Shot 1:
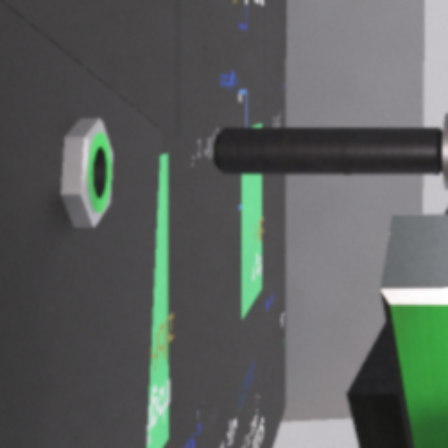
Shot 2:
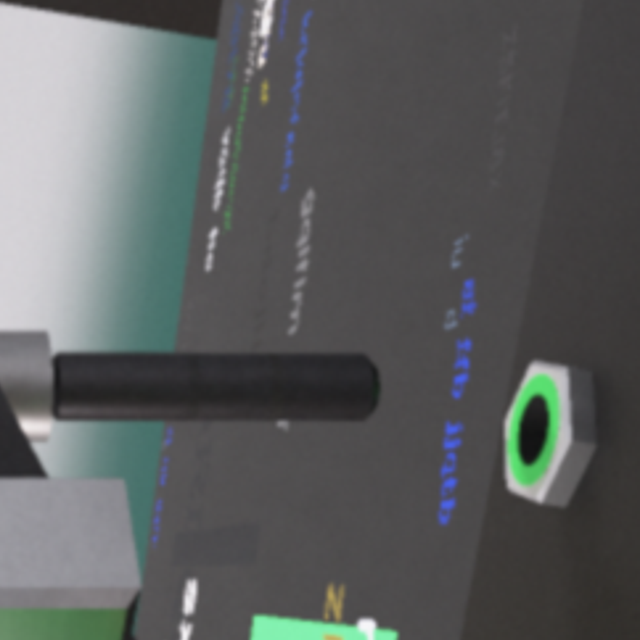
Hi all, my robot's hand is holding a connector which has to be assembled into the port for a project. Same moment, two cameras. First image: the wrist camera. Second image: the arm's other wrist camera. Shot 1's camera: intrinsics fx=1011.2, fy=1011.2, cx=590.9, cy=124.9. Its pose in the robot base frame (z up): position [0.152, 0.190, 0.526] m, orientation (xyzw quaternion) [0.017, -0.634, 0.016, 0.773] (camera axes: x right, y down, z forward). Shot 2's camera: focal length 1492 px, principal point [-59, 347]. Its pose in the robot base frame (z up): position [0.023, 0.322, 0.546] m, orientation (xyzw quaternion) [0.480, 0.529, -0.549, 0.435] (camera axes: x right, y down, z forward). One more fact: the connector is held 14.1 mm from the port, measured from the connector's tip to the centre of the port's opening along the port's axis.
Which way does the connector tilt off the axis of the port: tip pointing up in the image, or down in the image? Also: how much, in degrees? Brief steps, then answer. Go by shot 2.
Tip at [372, 387]
30 mm back along its center line: [46, 386]
If it were straight, that would be at [50, 334]
The difference has a component of 52.3 px down in the image
At about 10.93 px/mm, that's 52.3 / 10.93 = 4.8 mm
Its back end leans asin(4.8 / 30) = 9° that way, so its tip points up in the image
Final answer: Up, 9 degrees

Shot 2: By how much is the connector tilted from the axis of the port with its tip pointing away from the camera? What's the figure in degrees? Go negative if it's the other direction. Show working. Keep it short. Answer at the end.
If it were straight, the connector would be seen about 73° from end-on
It's seen about 72° from end-on
Its back end leans 73 - 72 = 1° toward the camera, so its tip points away from the camera
Final answer: 1
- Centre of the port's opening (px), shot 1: [99, 172]
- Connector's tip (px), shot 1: [218, 150]
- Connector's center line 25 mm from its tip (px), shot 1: [408, 151]
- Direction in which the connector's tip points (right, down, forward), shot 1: [-1.00, 0.00, -0.04]
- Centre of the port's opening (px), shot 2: [533, 429]
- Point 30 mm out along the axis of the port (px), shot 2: [205, 375]
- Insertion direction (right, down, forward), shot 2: [0.99, 0.16, 0.02]
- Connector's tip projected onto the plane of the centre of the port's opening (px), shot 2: [522, 412]
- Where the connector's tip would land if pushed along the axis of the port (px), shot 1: [103, 150]
